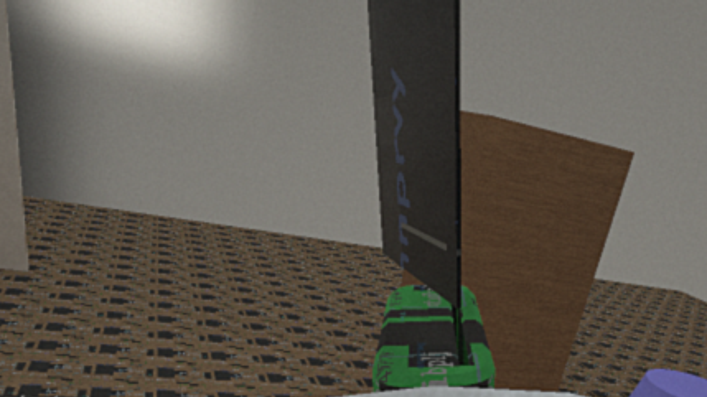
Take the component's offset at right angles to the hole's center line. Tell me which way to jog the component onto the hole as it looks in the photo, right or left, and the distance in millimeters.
Right, 8.6 millimeters
